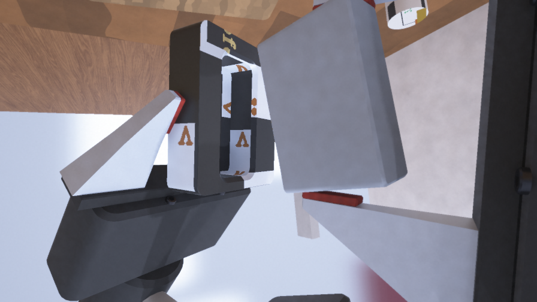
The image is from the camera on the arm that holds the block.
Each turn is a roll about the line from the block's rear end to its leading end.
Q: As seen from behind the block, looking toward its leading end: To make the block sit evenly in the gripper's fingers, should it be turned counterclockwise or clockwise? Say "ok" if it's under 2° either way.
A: Clockwise
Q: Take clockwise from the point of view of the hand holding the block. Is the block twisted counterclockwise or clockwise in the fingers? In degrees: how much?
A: 7° counterclockwise
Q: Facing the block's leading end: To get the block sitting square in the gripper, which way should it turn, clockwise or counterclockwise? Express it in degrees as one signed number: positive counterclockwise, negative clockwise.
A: 7
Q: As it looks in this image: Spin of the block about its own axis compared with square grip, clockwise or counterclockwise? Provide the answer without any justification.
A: Counterclockwise
